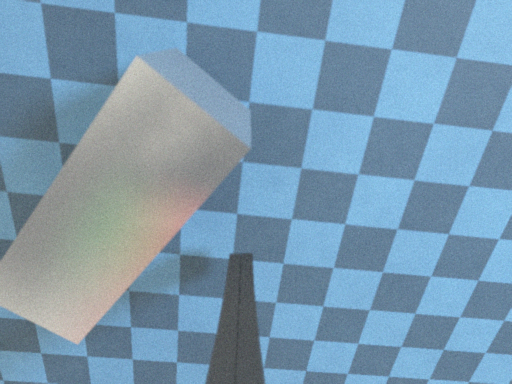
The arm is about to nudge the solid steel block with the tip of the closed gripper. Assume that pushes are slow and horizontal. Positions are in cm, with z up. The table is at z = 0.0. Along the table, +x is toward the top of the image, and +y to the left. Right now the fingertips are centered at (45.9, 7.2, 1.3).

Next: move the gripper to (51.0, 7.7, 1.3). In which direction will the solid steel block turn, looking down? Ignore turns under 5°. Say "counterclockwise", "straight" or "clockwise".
counterclockwise
